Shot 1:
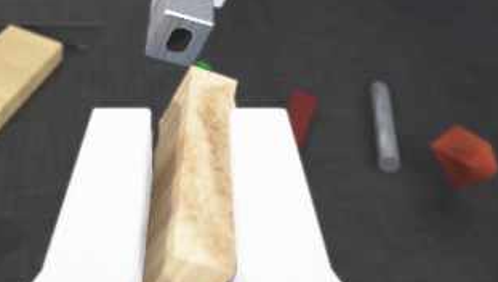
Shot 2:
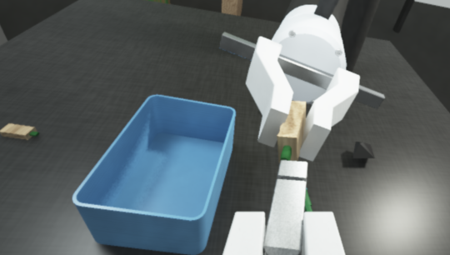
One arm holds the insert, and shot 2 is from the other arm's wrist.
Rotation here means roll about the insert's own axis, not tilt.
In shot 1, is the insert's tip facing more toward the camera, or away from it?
away
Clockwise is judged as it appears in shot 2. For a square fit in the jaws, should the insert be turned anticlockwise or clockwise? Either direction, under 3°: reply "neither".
clockwise
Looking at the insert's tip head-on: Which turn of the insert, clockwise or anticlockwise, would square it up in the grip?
clockwise
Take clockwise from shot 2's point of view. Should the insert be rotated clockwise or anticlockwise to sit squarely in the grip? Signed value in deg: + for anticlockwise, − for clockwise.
-22
